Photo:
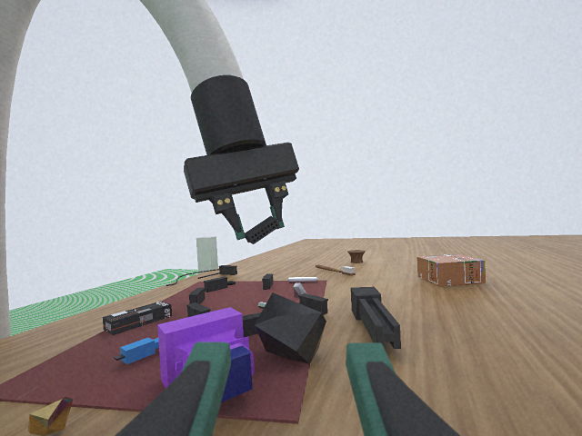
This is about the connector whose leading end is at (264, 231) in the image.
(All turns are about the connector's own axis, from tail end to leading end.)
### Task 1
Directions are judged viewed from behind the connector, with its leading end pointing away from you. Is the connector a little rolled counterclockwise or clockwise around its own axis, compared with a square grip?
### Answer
Clockwise
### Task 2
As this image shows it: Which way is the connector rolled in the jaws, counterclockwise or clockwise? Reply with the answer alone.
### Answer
Counterclockwise
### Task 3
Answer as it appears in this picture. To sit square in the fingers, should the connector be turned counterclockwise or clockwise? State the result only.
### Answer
Clockwise
